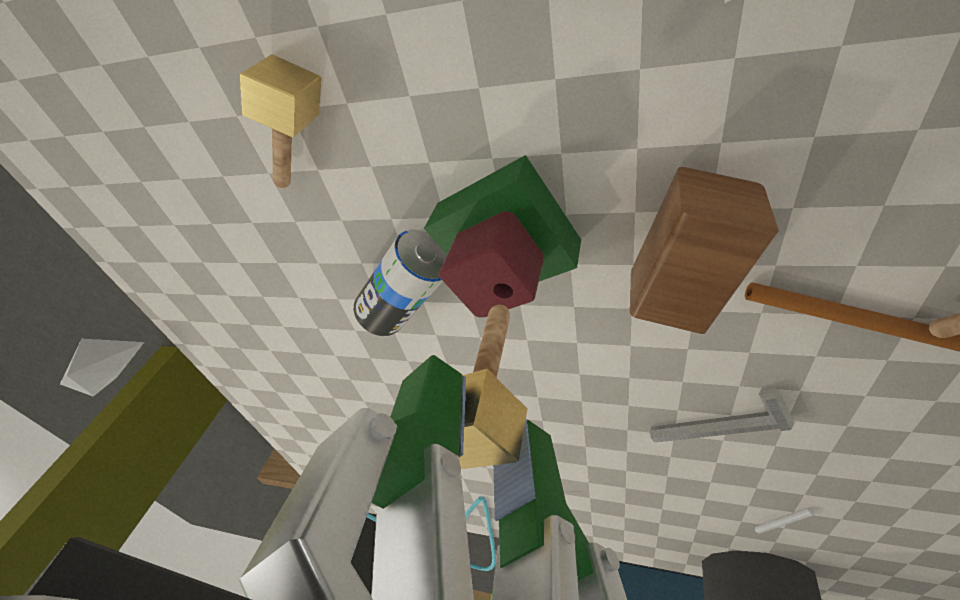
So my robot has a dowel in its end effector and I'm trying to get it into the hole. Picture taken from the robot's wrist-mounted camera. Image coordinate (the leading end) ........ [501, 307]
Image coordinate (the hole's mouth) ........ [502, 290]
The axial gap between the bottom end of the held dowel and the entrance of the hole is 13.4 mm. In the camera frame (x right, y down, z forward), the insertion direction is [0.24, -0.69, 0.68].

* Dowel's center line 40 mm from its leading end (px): [473, 421]
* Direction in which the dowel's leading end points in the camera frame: [0.21, -0.71, 0.68]
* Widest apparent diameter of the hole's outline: 21 px
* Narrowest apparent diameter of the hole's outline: 14 px
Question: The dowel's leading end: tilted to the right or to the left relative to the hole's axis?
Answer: Left
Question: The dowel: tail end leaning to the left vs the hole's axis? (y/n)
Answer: No
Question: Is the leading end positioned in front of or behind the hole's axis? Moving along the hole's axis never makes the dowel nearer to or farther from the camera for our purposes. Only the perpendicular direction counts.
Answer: In front
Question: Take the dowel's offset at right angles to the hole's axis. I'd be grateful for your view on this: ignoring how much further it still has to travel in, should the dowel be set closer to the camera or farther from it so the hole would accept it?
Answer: farther
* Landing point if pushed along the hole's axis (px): [509, 279]
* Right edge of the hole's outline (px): [512, 293]
